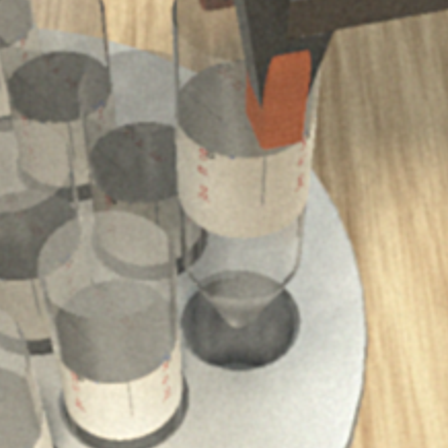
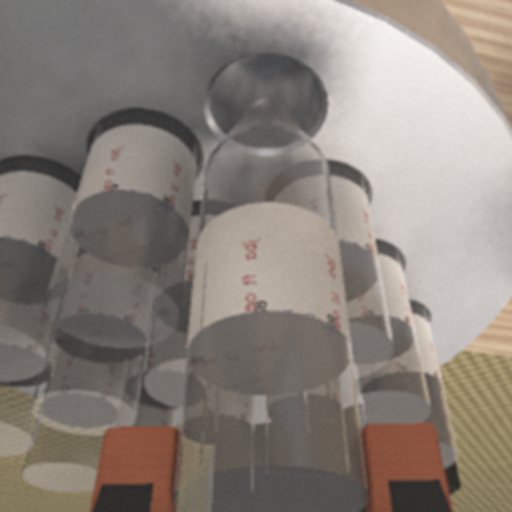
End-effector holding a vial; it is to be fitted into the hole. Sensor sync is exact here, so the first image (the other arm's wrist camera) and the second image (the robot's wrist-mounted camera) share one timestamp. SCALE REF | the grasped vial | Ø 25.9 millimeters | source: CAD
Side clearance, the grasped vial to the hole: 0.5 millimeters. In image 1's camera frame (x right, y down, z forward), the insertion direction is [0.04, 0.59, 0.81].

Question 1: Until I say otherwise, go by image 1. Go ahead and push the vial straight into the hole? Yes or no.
Yes. It's lined up and straight, so push it straight in.
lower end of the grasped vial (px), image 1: (238, 316)
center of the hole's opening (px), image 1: (238, 319)
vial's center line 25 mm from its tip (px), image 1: (241, 246)
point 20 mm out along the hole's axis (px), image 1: (239, 264)
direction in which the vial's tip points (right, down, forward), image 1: [0.04, 0.59, 0.81]
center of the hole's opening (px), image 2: (266, 108)
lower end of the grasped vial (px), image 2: (266, 110)
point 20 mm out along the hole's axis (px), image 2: (266, 164)
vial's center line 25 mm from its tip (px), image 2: (267, 184)
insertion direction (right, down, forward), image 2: [-0.01, -0.73, 0.68]
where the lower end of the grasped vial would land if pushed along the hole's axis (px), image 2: (266, 107)
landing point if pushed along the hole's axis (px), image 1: (238, 318)

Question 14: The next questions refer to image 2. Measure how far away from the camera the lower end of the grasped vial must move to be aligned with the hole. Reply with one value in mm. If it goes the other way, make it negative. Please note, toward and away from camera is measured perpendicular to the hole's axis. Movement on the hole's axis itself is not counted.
0.2

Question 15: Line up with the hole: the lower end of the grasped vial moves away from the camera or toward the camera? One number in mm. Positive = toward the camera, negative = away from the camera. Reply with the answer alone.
-0.2
